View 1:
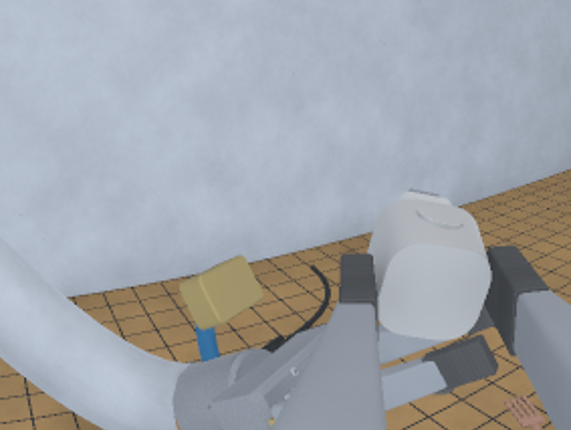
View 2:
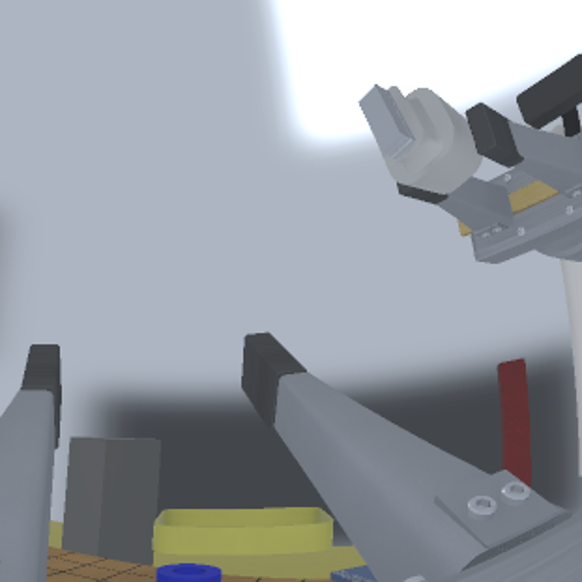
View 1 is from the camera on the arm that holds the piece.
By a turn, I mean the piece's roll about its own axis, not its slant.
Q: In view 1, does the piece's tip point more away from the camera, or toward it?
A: away
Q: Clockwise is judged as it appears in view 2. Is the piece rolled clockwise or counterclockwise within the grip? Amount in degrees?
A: 14° counterclockwise
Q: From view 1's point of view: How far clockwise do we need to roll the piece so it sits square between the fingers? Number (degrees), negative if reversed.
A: -14
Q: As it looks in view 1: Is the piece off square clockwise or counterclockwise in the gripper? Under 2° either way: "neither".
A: clockwise
